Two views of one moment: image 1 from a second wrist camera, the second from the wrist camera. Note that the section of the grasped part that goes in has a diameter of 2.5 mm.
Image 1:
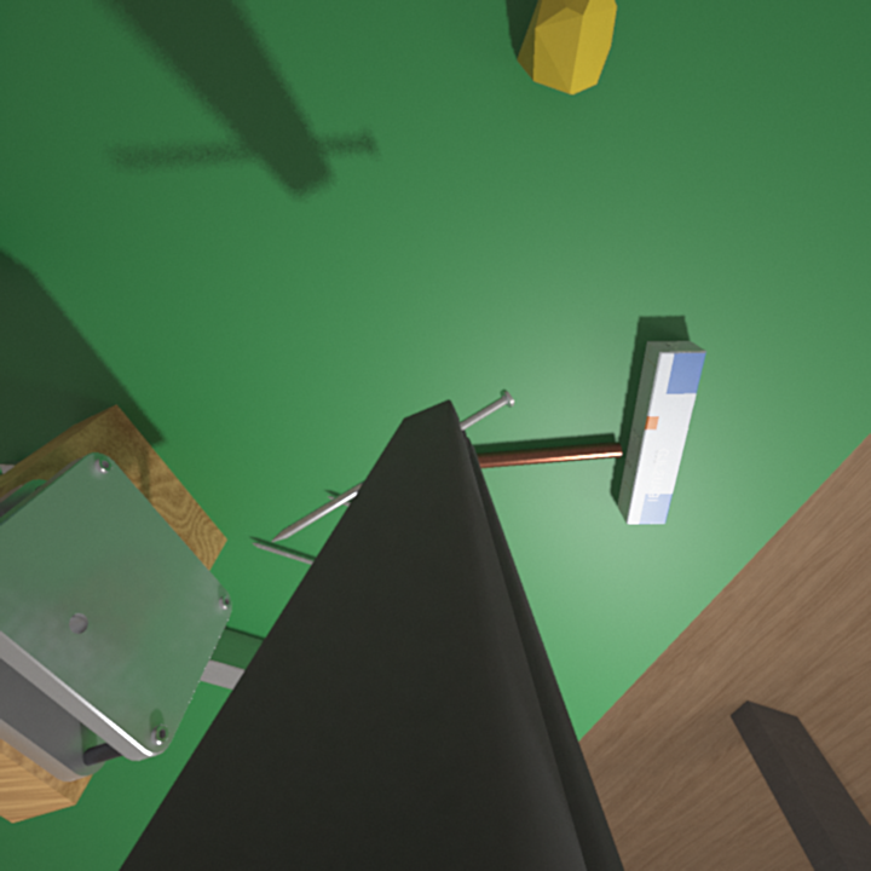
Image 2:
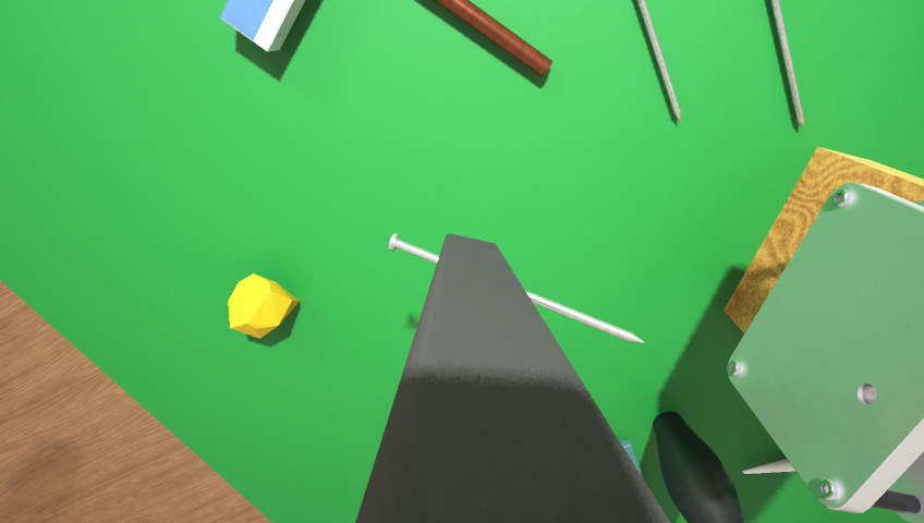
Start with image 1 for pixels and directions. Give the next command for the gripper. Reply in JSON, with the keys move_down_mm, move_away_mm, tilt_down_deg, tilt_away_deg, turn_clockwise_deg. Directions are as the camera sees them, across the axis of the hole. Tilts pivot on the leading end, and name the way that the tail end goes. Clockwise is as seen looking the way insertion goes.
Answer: {"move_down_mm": 1.9, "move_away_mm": -2.9, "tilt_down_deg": 11, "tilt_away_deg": -19, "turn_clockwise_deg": 0}

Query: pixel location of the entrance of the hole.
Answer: [78, 623]

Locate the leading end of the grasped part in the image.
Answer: [272, 541]

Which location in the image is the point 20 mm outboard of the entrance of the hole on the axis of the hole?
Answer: [137, 601]

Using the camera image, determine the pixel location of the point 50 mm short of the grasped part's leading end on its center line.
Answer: [438, 440]

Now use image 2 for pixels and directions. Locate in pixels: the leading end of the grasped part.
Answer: [644, 342]

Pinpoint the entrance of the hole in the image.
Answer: [866, 393]

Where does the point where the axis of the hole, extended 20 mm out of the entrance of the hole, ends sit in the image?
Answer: [797, 380]

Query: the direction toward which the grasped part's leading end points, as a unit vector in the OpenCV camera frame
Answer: [0.90, 0.36, -0.23]

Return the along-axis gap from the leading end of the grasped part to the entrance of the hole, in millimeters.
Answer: 60.7 mm

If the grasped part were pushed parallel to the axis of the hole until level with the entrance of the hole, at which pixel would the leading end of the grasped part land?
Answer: [856, 385]

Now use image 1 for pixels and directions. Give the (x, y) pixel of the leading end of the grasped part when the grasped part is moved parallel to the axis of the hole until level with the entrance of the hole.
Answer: [86, 613]

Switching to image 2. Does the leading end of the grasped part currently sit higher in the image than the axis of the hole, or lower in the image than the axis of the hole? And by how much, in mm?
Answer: Higher, 1.7 mm

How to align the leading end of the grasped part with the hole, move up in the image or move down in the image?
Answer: Down
